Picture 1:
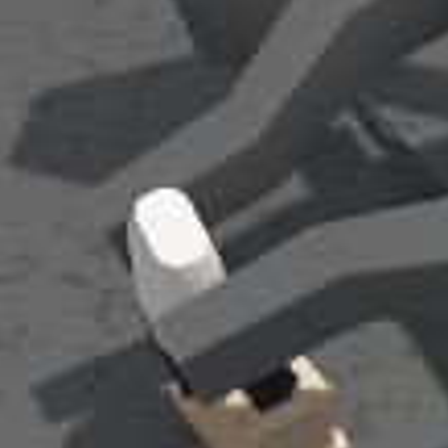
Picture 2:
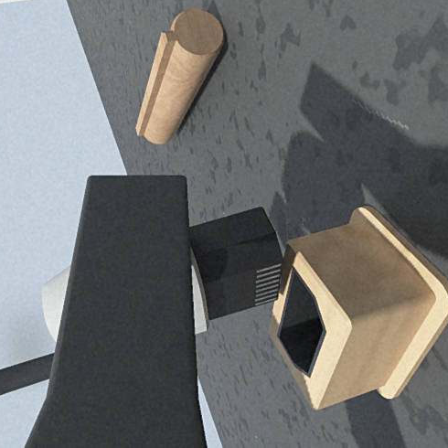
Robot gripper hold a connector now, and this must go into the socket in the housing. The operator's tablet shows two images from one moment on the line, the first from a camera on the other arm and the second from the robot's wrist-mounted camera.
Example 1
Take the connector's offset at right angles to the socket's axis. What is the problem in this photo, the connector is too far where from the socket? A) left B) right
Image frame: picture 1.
A
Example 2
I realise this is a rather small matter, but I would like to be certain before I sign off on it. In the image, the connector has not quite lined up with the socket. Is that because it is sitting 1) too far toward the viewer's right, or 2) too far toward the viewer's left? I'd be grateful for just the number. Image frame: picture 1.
2
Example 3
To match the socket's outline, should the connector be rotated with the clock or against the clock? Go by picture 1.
against
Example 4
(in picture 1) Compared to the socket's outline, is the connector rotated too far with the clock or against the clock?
with
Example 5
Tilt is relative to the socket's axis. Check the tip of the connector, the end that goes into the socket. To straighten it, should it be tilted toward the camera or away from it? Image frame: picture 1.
Toward the camera
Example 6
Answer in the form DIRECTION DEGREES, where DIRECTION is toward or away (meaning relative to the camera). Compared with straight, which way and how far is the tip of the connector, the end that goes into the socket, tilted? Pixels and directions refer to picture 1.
away 9
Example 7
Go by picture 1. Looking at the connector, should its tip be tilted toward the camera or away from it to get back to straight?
toward
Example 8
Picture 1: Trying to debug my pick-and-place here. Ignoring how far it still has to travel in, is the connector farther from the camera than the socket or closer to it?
Farther
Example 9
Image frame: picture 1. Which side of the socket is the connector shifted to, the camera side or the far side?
The far side, 3.0 mm.
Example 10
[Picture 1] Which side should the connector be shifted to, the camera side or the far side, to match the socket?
The camera side, 3.0 mm.
